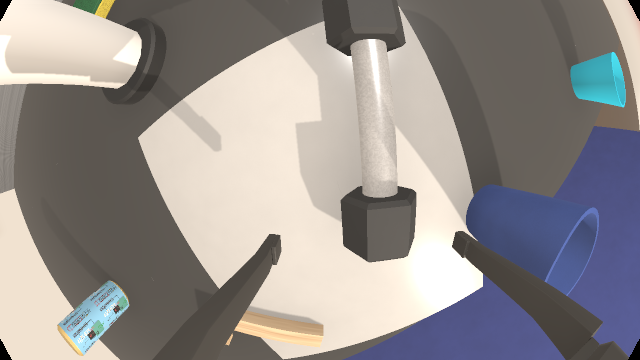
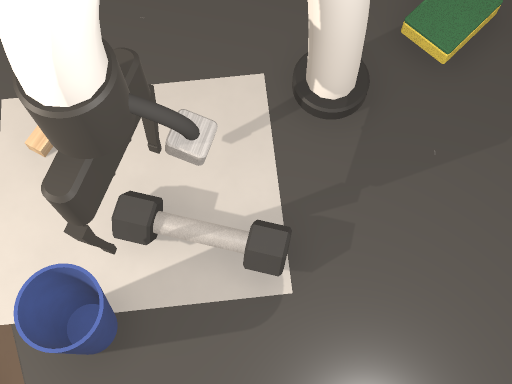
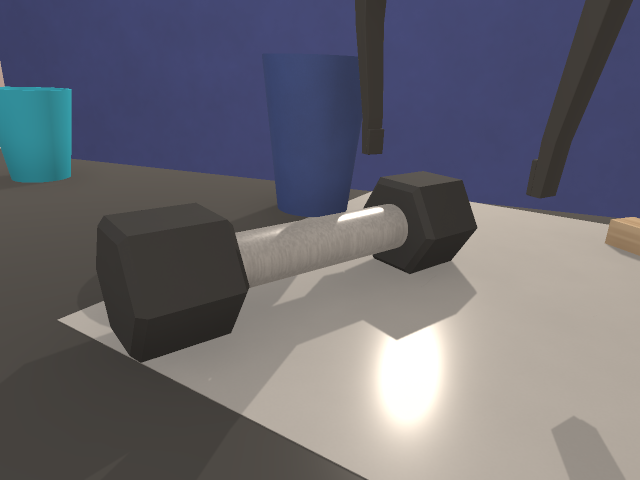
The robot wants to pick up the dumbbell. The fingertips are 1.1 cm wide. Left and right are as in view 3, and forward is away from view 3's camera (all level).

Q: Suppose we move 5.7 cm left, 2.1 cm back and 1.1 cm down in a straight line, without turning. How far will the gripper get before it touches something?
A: All the way
